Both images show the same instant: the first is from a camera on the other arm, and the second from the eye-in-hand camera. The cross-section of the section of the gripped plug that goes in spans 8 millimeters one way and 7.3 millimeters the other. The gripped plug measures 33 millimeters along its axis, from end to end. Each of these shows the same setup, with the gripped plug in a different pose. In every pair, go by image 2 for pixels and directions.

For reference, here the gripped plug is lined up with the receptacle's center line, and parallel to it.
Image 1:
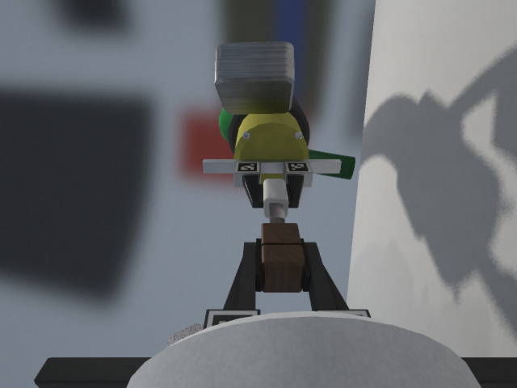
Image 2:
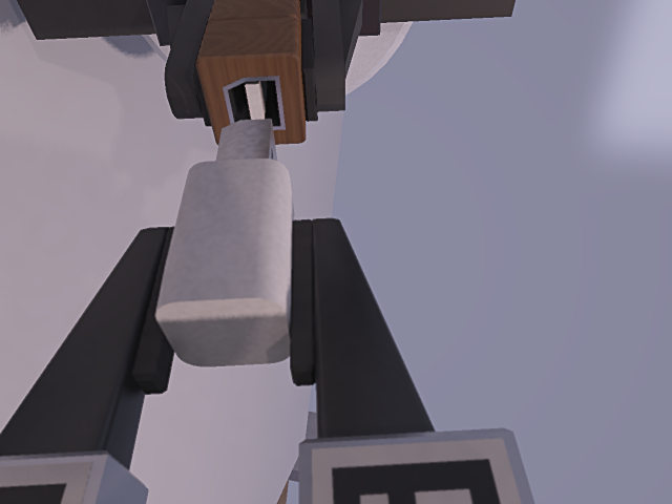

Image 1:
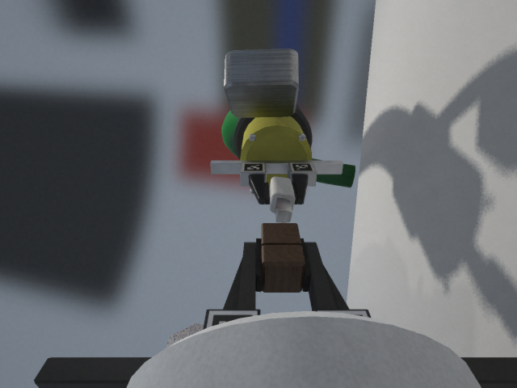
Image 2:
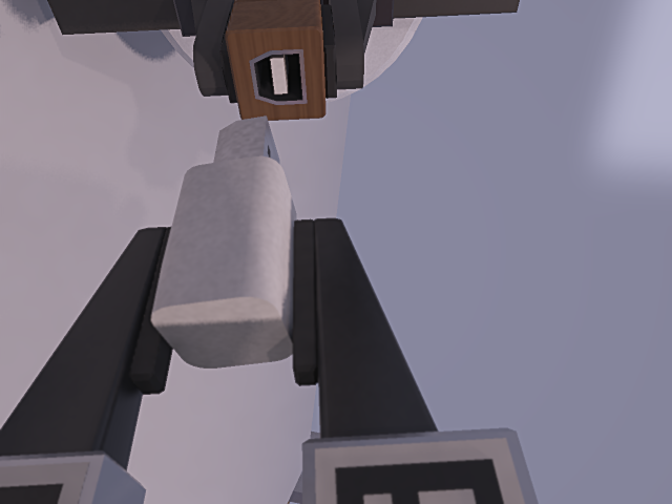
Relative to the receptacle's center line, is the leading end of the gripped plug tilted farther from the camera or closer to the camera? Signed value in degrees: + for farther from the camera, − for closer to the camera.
-3
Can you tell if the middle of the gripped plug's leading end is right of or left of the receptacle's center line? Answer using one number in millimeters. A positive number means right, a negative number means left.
-3.5
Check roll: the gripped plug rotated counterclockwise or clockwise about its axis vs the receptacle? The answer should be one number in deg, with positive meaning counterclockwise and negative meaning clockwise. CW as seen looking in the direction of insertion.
+7
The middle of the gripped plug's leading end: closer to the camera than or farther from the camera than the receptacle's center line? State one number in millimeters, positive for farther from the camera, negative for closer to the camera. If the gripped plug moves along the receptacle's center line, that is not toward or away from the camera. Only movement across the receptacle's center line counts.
+2.1
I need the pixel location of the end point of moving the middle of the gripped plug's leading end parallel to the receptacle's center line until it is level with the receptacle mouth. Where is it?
(257, 86)
